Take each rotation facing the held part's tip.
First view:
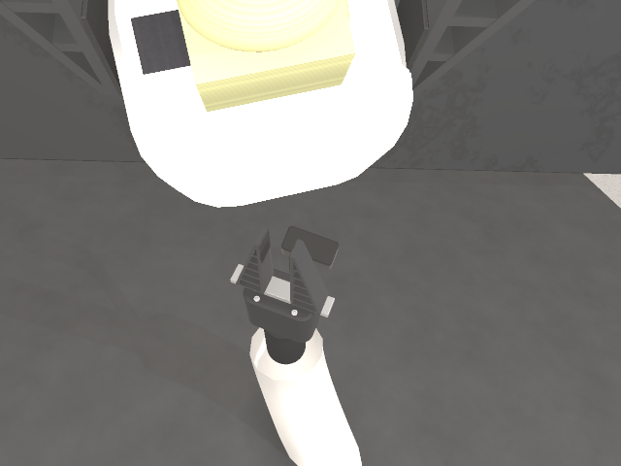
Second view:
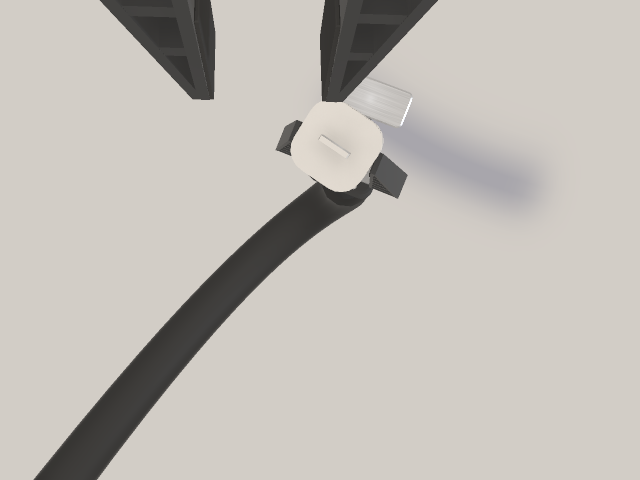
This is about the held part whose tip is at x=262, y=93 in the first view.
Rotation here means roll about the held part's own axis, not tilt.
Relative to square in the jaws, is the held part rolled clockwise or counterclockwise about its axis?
Clockwise
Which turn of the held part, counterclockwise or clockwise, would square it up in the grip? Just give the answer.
Counterclockwise
